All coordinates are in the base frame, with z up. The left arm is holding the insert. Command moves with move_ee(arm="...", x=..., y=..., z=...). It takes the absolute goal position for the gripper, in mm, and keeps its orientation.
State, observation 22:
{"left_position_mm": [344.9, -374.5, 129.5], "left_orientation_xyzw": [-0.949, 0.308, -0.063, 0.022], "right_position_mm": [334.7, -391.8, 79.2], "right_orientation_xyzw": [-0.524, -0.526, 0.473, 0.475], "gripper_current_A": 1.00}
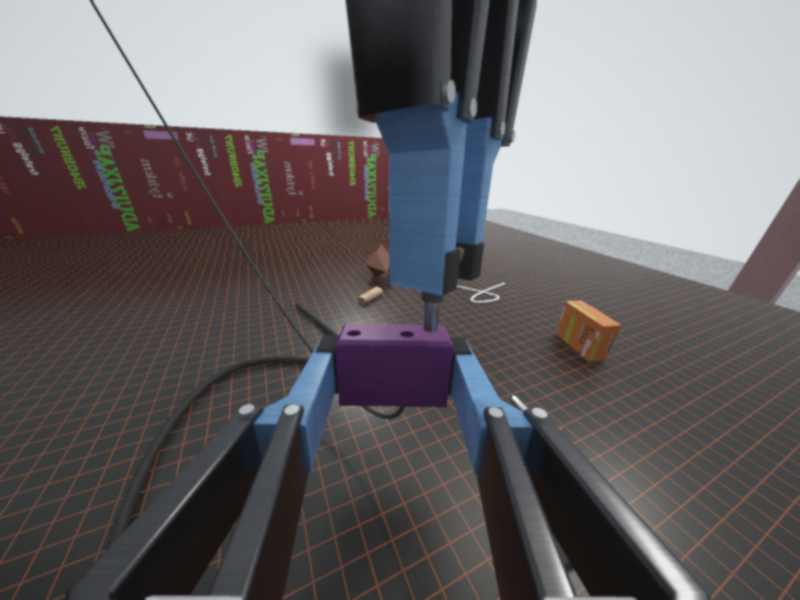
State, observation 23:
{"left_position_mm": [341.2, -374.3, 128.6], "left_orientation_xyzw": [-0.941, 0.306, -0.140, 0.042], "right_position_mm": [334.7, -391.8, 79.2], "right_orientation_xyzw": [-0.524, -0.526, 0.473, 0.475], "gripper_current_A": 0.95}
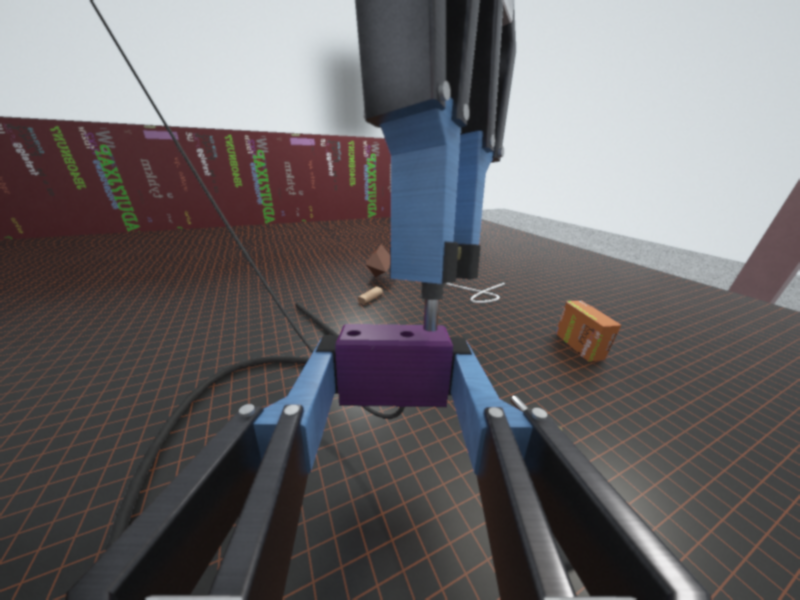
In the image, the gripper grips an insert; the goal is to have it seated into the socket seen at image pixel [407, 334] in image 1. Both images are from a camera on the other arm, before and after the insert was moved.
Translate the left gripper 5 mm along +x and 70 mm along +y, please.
move_ee(arm="left", x=346.2, y=-304.3, z=128.6)
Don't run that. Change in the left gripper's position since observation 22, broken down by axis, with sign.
[-3.7, 0.2, -0.9]
